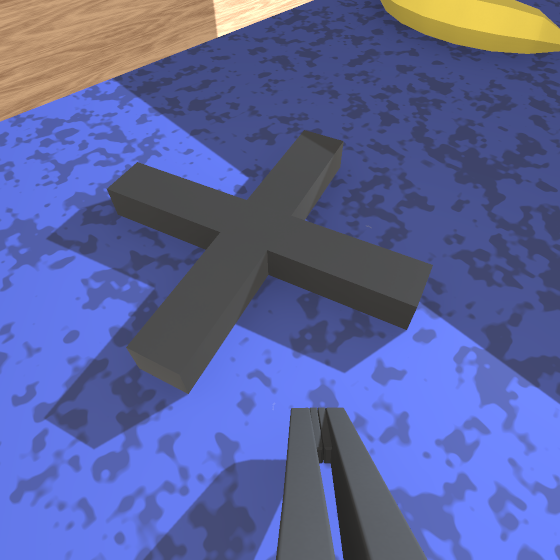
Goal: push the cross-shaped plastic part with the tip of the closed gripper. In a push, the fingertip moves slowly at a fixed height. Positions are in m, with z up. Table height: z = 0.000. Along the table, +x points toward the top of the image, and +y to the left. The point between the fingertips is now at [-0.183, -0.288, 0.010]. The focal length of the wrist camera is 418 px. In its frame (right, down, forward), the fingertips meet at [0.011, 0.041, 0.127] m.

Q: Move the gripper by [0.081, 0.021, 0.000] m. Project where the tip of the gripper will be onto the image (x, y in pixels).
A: [257, 223]

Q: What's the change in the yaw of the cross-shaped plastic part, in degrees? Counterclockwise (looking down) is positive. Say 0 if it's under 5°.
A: 0

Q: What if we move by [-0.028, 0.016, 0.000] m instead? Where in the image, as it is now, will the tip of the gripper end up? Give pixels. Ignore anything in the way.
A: [260, 520]

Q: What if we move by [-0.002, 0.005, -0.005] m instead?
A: [301, 426]
